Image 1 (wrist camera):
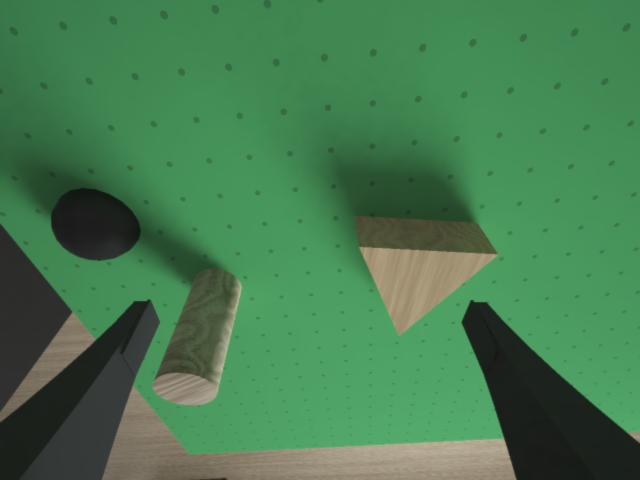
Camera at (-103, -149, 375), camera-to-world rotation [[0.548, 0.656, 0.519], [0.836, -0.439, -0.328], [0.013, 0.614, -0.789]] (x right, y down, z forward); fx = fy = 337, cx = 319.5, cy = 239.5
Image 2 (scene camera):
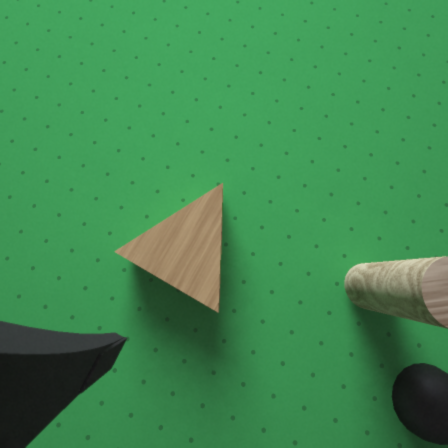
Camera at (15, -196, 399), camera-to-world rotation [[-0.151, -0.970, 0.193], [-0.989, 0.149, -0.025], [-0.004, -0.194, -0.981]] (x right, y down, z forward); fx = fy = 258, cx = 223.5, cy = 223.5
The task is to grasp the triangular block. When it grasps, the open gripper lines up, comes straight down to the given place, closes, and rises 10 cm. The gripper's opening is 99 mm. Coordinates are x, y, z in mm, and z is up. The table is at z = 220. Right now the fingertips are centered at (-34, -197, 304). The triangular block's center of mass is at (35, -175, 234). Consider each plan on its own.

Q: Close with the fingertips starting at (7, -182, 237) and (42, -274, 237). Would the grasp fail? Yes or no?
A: Yes

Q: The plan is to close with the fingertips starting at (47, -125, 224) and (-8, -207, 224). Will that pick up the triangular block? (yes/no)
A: yes

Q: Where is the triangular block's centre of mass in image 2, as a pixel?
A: (188, 249)

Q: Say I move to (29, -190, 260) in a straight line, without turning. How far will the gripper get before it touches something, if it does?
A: All the way
